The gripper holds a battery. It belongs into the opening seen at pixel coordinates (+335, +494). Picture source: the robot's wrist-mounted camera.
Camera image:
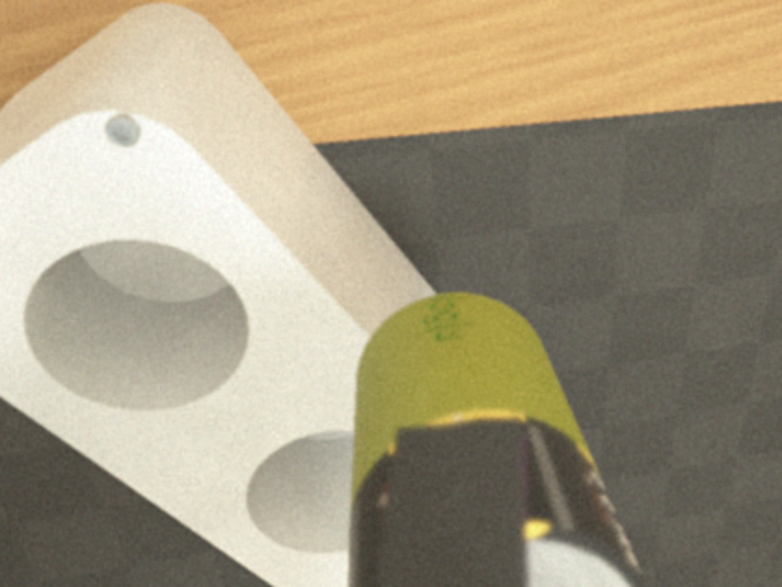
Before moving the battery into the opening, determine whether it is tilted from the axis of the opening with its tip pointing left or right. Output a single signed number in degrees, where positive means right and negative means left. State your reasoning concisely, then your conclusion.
Tip at (453, 380)
10 mm back along its center line: (458, 410)
If it were straight, that would be at (463, 419)
The difference has a component of 3.9 px left
At about 6.2 px/mm, that's 3.9 / 6.2 = 0.6 mm
Its back end leans asin(0.6 / 10) = 3° that way, so its tip points right
=> 3
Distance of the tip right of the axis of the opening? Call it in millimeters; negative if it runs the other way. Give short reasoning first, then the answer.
Tip at (453, 380), opening at (335, 494)
Gap along the axis ≈ 12.2 mm
Pushed straight in, it lands at (442, 339)
Its miss has a component of 128.9 px right
Scale that way ≈ 5.26 px/mm
Offset = 128.9 / 5.26 = 24.5 mm
=> 24.5
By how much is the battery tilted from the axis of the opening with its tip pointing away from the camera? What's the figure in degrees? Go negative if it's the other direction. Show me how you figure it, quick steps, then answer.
If it were straight, the battery would be seen about 40° from end-on
It's seen about 28° from end-on
Its back end leans 40 - 28 = 12° closer to the camera, so its tip points farther from the camera
=> 12
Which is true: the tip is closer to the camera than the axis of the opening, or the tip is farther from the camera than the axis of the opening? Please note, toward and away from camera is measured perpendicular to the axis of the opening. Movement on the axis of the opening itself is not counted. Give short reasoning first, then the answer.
Tip at (453, 380), opening at (335, 494)
Gap along the axis ≈ 12.2 mm
Pushed straight in, it lands at (442, 339)
Its miss has a component of 134.1 px closer to the camera
Scale that way ≈ 3.93 px/mm
Offset = 134.1 / 3.93 = 34.1 mm
=> closer
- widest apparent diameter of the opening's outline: 175 px
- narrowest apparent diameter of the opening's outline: 121 px
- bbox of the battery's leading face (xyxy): [355, 292, 546, 462]
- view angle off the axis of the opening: 46 deg
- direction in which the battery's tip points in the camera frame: [-0.15, -0.38, 0.91]
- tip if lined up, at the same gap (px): (338, 541)
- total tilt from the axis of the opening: 11 deg
